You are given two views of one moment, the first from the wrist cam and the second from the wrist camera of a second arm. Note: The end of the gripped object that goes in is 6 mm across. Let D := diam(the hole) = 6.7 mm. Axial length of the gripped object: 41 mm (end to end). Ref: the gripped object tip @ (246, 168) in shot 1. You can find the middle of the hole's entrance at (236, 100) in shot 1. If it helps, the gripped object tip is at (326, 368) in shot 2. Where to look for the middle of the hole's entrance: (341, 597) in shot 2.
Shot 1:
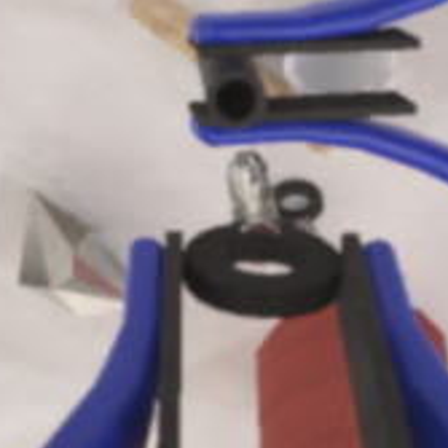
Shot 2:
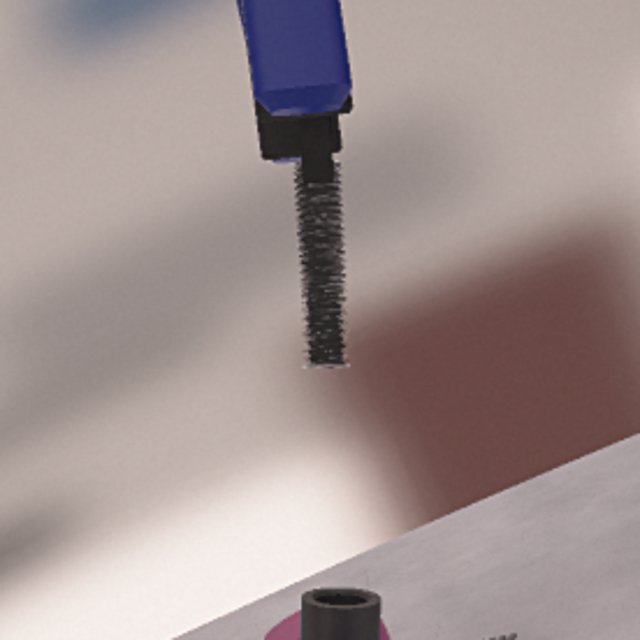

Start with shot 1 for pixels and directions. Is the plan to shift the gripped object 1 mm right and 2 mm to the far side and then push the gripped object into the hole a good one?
Not yet. That move goes the wrong way. Swing the gripped object's rear end 2 deg right and 2 deg to the near side, pivoting on its tip. Shift the gripped object 1 mm right and 2 mm to the near side. Then slide it straight in.
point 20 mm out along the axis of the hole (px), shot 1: (246, 135)
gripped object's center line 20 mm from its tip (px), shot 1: (256, 226)
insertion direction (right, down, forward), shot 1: [-0.03, -0.41, 0.91]
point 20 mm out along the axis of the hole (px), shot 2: (344, 439)
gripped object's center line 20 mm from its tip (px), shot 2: (319, 206)
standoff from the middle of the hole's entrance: 29 mm
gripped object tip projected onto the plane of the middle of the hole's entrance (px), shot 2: (323, 595)
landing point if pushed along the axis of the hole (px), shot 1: (231, 113)
